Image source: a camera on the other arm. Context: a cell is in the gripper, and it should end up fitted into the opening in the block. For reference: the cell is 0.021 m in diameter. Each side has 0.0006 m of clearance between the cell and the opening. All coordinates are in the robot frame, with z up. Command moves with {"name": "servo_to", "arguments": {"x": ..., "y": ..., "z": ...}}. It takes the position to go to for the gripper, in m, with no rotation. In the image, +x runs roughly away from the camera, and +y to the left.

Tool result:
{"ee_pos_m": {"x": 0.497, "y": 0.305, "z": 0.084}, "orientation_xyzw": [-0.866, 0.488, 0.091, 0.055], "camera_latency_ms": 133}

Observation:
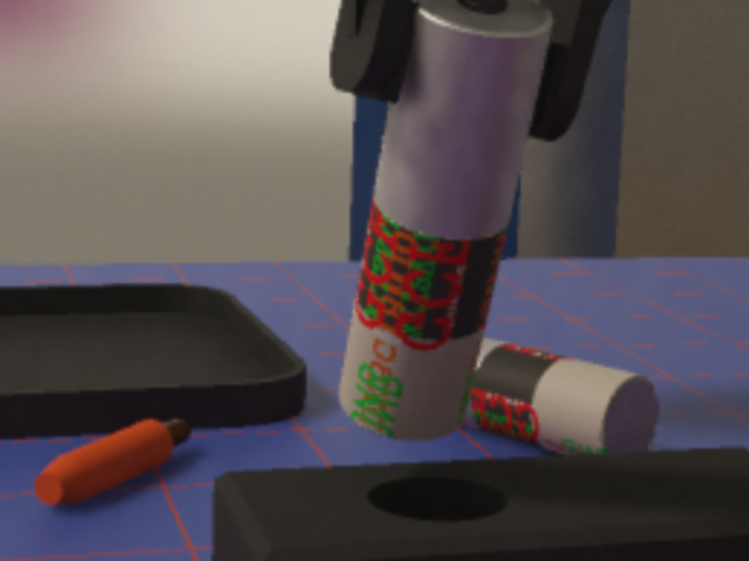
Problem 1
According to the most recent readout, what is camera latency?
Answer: 133 ms
